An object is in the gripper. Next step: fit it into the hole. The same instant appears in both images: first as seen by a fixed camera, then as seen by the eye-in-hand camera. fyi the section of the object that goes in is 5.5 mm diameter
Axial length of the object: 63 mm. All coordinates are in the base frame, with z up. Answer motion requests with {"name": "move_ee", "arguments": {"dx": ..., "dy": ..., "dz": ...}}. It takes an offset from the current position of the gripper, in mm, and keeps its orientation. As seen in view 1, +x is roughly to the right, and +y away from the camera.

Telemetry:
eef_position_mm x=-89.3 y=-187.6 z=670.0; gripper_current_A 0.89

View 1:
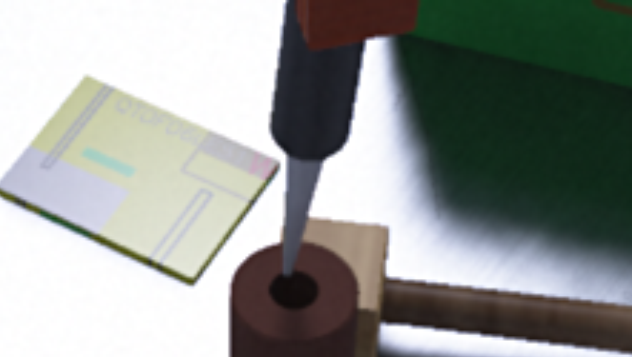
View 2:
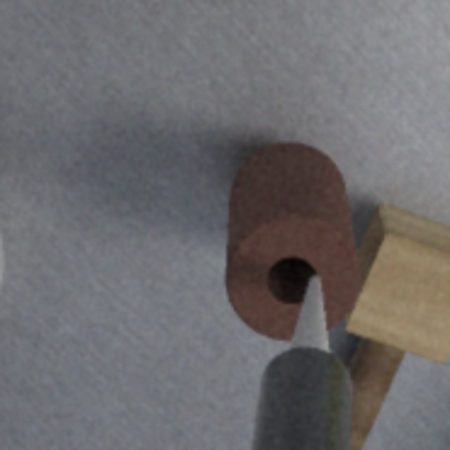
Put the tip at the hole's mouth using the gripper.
{"name": "move_ee", "arguments": {"dx": 0.9, "dy": -2.5, "dz": -0.2}}
